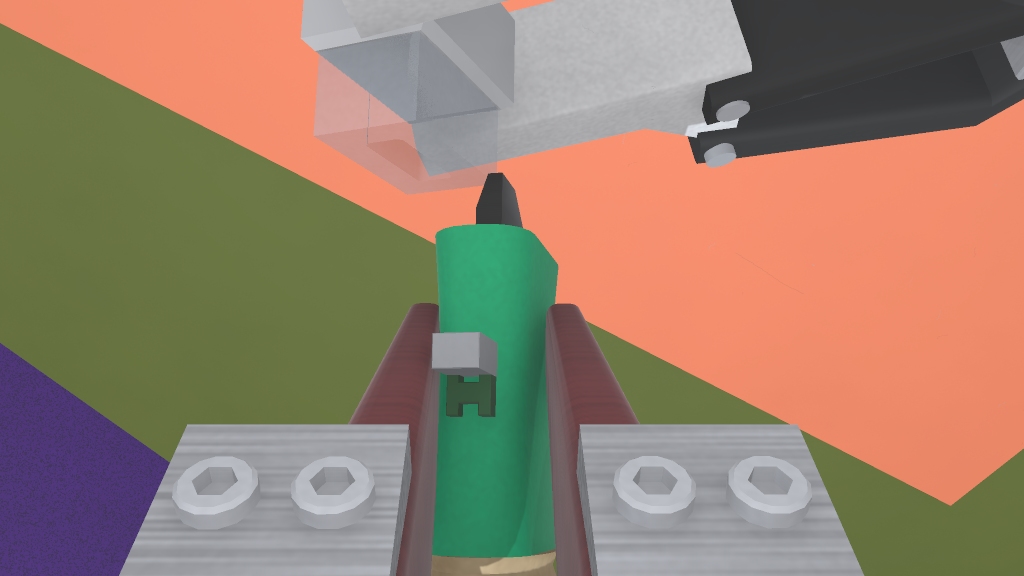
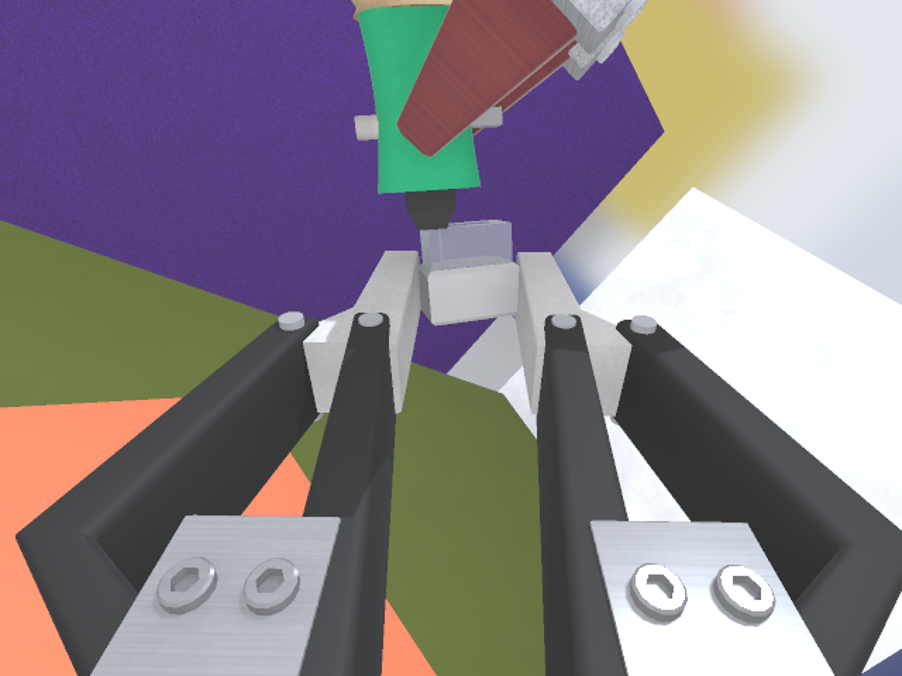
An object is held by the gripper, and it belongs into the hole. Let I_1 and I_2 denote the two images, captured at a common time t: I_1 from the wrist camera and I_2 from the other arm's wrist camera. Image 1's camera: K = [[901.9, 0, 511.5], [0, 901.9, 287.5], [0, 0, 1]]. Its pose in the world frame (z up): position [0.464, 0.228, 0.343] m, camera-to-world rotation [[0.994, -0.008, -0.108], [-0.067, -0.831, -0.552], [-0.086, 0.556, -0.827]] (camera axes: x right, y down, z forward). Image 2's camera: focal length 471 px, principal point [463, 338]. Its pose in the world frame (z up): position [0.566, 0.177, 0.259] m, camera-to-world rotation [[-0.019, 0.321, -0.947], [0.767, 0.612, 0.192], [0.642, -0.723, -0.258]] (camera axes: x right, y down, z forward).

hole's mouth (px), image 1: [411, 161]
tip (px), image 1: [502, 182]
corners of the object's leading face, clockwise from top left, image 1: [488, 173], [502, 172], [515, 190], [501, 191]
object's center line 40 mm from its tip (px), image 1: [495, 516]
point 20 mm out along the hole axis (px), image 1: [403, 330]
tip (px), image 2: [432, 229]
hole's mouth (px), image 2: [464, 224]
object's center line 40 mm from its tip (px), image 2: [417, 36]
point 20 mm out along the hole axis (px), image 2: [459, 140]
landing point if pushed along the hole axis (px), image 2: [432, 229]
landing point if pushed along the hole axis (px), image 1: [502, 180]
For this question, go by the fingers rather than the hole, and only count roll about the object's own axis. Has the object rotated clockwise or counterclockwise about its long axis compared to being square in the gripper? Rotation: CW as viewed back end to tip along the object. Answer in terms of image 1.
counterclockwise
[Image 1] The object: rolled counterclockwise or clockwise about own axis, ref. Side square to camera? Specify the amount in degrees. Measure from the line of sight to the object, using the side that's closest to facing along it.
counterclockwise, 15°
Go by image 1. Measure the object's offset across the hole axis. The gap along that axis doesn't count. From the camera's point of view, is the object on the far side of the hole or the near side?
The far side
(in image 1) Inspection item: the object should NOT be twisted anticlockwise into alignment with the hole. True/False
False
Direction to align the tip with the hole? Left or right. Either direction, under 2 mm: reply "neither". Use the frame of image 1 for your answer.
left
